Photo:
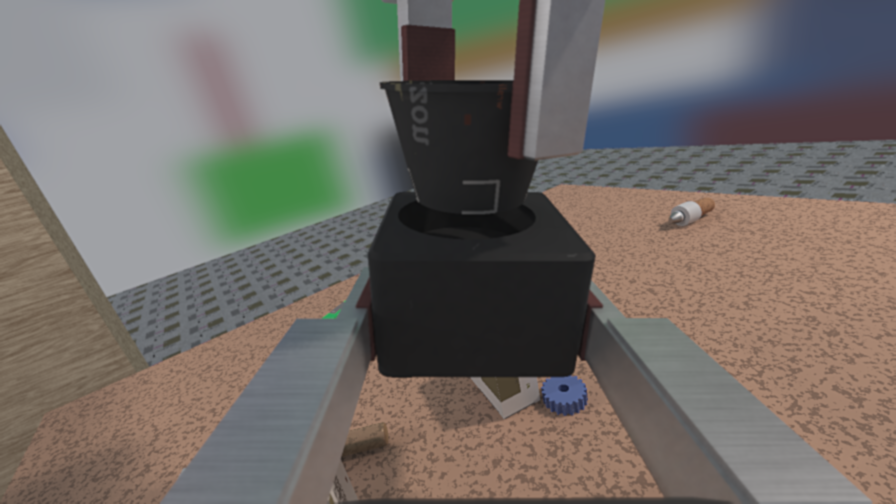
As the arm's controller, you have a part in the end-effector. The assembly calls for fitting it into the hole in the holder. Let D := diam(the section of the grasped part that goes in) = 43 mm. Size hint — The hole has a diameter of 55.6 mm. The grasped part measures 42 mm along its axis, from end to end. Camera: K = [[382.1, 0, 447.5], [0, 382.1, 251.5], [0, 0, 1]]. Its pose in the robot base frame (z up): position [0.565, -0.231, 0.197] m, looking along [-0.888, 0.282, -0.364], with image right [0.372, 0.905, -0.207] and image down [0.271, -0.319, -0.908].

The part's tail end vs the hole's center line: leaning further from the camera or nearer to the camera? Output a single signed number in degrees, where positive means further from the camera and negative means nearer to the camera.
-0.6

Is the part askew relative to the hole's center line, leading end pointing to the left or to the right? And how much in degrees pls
Right, 0.3°

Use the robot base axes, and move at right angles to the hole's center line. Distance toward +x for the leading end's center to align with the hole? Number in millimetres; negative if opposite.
-0.6

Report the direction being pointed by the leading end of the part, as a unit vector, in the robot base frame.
[-0.13, -0.17, -0.98]

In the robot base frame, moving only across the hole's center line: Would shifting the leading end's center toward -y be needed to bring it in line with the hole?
Yes

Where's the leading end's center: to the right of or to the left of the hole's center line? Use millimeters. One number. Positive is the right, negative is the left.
1.4

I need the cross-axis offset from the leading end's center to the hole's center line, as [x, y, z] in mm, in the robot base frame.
[-0.6, -1.2, 0.3]

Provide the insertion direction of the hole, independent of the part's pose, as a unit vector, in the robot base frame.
[-0.13, -0.18, -0.98]

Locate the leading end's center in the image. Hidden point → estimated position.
(470, 196)

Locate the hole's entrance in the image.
(466, 213)

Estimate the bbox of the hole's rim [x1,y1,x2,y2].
[397, 194, 535, 239]

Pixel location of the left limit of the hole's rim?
(398, 211)

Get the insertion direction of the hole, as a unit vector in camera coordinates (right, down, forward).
[0.00, 0.91, 0.42]

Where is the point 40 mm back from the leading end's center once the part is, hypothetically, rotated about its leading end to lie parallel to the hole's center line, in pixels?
(473, 86)

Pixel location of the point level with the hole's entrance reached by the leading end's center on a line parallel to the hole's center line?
(469, 213)
